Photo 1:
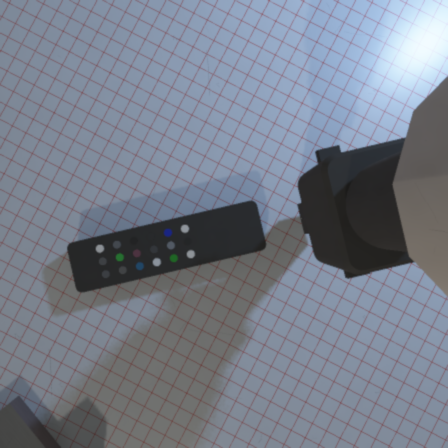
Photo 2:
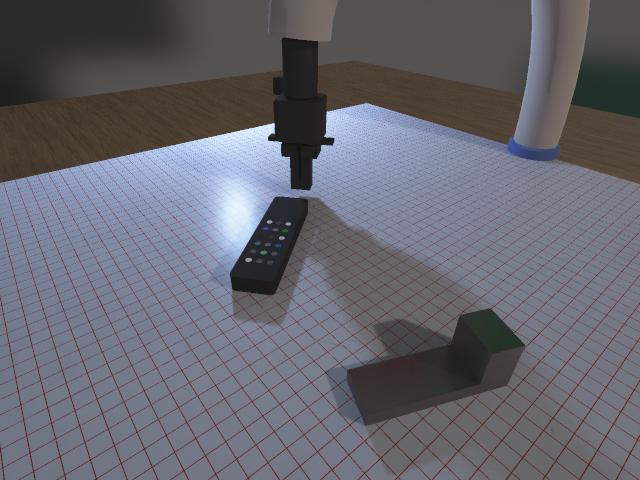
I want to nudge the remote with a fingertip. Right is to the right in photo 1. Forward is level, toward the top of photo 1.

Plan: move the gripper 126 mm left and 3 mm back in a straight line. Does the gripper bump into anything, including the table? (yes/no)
yes
